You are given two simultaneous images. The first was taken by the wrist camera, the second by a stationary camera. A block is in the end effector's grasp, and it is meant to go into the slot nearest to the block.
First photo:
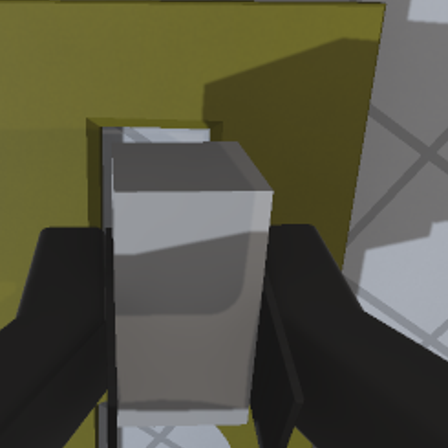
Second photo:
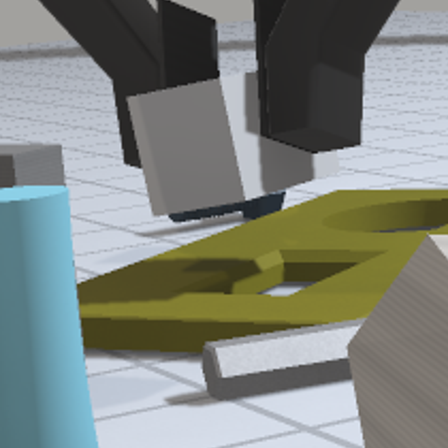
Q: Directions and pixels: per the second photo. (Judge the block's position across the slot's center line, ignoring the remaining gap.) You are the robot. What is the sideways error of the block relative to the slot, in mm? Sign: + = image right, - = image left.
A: -4.7 mm

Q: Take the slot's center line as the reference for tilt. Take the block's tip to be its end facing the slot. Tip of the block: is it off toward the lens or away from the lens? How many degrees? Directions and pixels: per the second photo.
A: Toward the lens, 5°

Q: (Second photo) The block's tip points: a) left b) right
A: b
